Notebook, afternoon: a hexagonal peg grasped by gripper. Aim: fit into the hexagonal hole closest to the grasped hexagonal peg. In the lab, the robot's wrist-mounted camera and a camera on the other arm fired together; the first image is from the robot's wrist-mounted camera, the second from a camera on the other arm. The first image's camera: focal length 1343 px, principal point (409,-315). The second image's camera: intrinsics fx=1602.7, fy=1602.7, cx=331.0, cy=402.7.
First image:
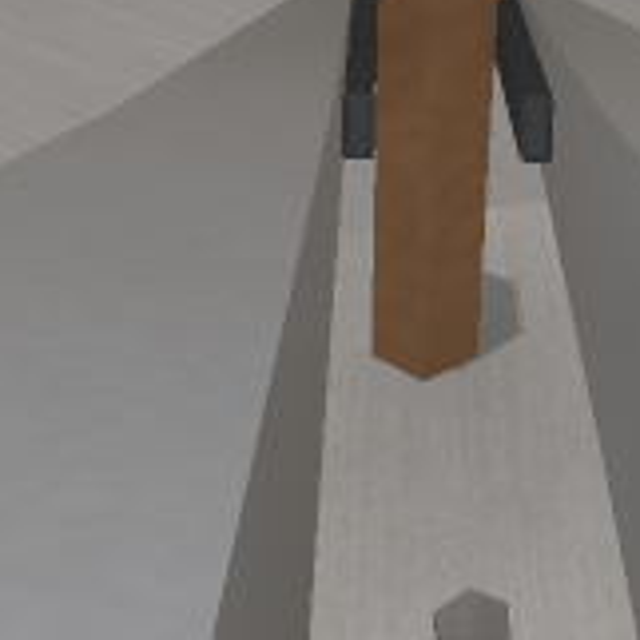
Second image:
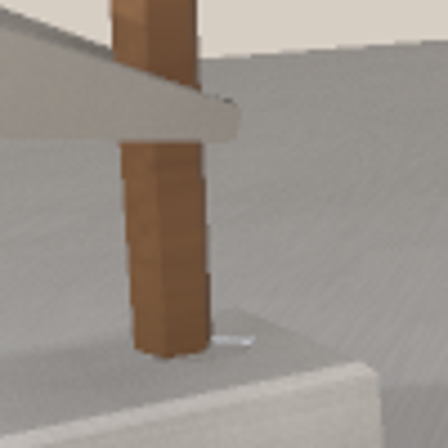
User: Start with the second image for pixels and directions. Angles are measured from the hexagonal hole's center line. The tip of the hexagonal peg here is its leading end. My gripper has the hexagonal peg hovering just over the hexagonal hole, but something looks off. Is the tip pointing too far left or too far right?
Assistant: Too far left.
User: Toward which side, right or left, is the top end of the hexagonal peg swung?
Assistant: right
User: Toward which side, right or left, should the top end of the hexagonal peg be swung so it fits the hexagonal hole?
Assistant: left
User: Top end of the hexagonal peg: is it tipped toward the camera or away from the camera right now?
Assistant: toward
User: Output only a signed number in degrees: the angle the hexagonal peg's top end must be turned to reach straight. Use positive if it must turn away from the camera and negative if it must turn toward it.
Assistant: 9
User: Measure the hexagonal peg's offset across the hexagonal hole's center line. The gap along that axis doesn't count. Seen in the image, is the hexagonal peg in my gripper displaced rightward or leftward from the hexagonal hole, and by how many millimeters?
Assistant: Leftward, 4.2 mm
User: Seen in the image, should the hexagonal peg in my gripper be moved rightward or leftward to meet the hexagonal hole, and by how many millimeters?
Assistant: Rightward, 4.2 mm
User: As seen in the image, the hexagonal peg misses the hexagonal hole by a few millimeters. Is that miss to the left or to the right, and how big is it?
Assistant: To the left, 4.2 mm
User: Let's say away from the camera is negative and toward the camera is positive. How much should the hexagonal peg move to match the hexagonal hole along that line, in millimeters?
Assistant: +1.9 mm
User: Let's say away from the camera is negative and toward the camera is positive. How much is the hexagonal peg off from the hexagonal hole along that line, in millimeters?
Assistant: -1.9 mm
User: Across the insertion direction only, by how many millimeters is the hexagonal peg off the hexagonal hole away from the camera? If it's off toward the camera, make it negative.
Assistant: +1.9 mm
